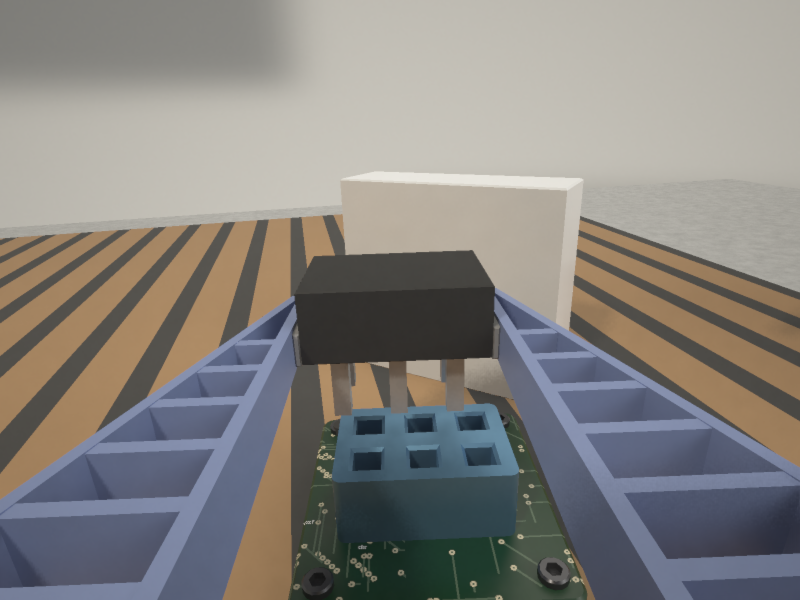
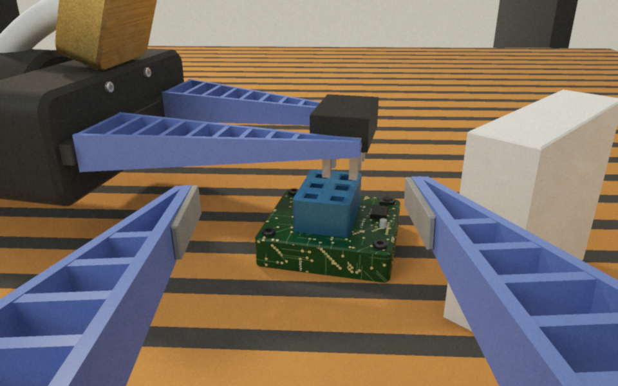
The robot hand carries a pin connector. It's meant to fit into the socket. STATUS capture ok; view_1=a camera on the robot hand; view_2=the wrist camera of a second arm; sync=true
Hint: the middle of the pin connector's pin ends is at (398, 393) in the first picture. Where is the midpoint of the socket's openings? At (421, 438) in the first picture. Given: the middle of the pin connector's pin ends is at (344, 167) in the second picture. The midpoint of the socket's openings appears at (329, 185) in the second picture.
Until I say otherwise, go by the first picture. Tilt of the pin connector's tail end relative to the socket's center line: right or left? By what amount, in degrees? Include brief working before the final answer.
Leading end at (398, 393)
20 mm back along its center line: (395, 313)
If it were straight, that would be at (395, 313)
The difference has a component of 0.0 px right
At about 4.67 px/mm, that's 0.0 / 4.67 = 0.0 mm
Its tail end leans asin(0.0 / 20) = 0° that way
Answer: 0°

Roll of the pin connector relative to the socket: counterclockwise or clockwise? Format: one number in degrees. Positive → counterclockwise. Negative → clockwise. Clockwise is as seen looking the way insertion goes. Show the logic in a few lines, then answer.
Across its leading end, its midline runs from (338, 396) to (458, 391)
Matched to the socket, that would run from (338, 396) to (458, 391)
So it's rolled about 0°
Answer: 0

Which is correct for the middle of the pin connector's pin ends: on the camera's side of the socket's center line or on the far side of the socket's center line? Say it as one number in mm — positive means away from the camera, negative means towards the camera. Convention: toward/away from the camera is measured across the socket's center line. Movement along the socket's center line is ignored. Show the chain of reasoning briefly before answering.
The first picture: leading end at (398, 393), socket at (421, 438)
The second picture: leading end at (344, 167), socket at (329, 185)
Let g be the gap along the axis, d the offset away from the first picture's camera, and s the offset to the right in the first picture
s ≈ -4.9 mm
In the first picture it looks 9.9 mm out along the axis: 0.8 g + 0.59 d + 0.02 s = 9.9
In the second picture it looks 7.0 mm across the axis (right is positive): 0.98 d - 0.21 s = 7.0
Solving: g = 8.0 mm, d = 6.1 mm
Answer: 6.1

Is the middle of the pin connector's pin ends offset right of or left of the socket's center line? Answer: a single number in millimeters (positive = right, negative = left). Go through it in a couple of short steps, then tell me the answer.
Leading end at (398, 393), socket at (421, 438)
Gap along the axis ≈ 7.9 mm
Pushed straight in, it lands at (399, 423)
Its miss has a component of 21.7 px left
Scale that way ≈ 4.38 px/mm
Offset = 21.7 / 4.38 = 5.0 mm
Answer: -5.0

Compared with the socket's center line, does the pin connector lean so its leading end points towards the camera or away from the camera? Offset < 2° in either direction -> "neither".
neither
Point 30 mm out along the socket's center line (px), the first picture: (419, 314)
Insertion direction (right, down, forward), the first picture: [0.03, 0.93, 0.36]
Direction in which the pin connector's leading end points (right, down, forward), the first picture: [0.03, 0.93, 0.36]
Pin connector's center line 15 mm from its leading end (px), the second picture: (345, 137)
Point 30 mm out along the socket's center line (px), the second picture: (330, 124)
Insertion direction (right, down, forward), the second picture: [0.00, 0.91, 0.41]
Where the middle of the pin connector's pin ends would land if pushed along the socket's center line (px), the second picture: (343, 183)
